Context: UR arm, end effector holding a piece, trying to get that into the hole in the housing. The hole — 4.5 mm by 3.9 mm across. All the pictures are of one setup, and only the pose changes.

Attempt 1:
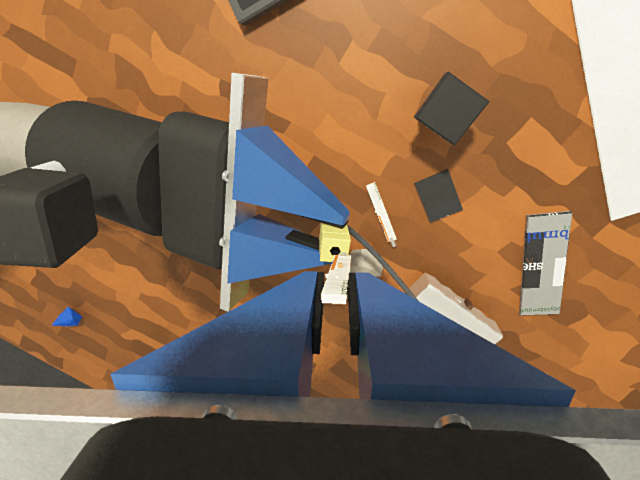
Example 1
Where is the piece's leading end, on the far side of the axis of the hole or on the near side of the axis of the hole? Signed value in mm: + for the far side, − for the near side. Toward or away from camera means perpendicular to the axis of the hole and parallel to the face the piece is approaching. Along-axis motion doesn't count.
1.9
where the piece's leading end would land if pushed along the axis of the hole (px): [343, 254]
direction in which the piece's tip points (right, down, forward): [0.12, -0.18, 0.98]

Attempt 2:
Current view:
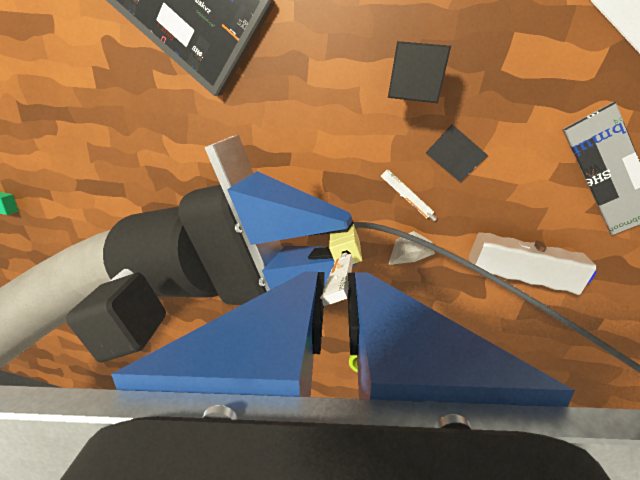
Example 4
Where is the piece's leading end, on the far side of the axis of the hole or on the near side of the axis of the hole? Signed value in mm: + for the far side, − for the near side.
-2.9
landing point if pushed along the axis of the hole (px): [345, 248]
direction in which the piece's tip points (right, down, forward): [0.14, -0.16, 0.98]

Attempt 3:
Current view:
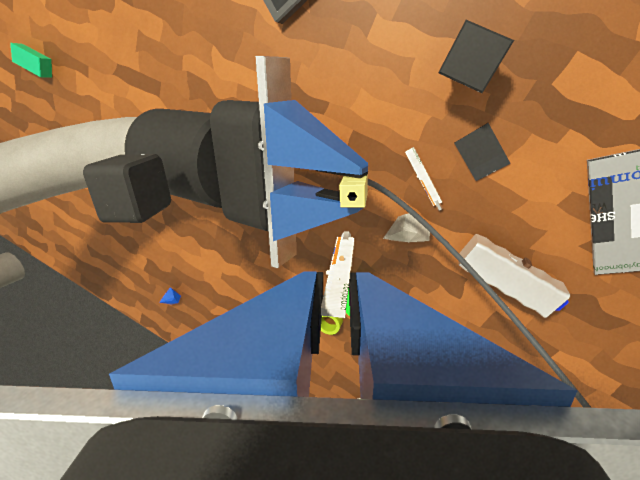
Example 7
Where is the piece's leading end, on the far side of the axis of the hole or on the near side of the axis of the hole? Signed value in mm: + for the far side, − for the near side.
7.6
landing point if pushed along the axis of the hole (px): [352, 212]
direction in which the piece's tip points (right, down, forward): [0.14, -0.42, 0.90]

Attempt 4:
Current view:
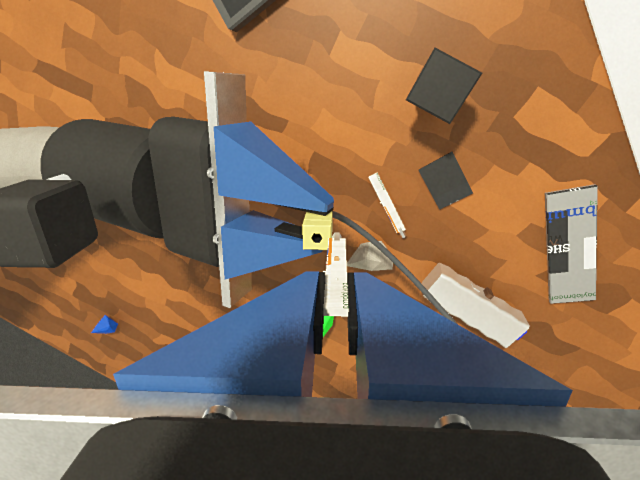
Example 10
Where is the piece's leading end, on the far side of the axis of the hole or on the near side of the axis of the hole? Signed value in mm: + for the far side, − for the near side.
-1.9
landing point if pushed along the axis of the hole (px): [336, 235]
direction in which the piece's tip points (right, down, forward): [0.05, -0.41, 0.91]

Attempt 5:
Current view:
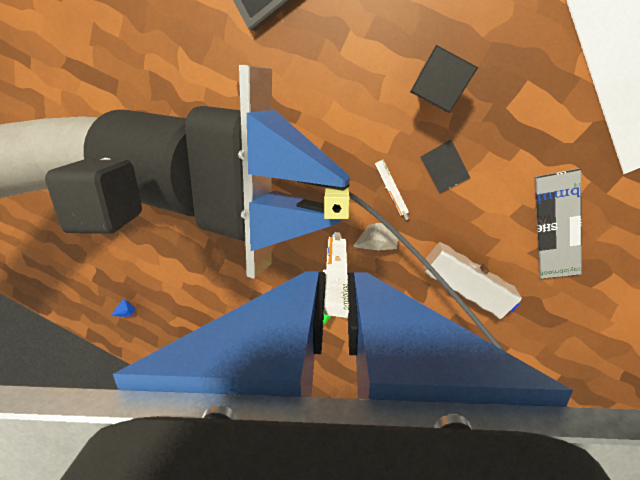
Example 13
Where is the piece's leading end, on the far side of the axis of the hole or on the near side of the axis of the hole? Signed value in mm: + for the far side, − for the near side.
2.8
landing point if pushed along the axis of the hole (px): [337, 214]
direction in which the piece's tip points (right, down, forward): [0.05, -0.41, 0.91]
